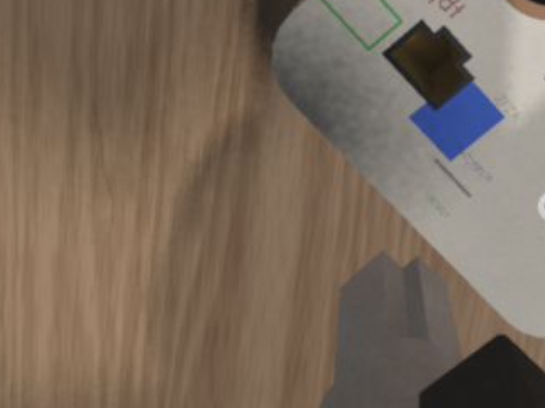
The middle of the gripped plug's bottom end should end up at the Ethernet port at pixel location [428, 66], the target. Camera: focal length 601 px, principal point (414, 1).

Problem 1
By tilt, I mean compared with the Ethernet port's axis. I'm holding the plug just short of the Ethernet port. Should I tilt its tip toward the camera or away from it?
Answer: Toward the camera.

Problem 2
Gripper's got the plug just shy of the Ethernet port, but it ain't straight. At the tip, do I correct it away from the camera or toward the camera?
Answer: Toward

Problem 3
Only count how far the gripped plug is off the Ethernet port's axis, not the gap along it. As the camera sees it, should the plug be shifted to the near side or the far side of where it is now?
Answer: the near side

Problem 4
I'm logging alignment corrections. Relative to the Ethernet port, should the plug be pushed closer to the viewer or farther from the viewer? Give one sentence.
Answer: It should be pushed closer to the viewer.

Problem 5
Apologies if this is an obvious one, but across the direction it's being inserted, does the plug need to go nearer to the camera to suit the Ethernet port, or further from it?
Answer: nearer

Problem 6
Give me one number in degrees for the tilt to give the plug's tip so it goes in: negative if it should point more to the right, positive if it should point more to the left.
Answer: -3°

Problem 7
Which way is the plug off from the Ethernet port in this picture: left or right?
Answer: left

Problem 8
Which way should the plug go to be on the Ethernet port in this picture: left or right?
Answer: right
